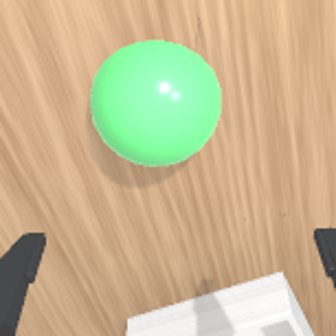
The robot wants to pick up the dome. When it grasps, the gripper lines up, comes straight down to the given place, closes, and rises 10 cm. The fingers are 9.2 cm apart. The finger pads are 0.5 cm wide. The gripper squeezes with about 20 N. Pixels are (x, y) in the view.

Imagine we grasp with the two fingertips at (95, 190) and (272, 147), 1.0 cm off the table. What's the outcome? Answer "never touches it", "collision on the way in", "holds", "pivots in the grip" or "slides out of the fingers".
never touches it
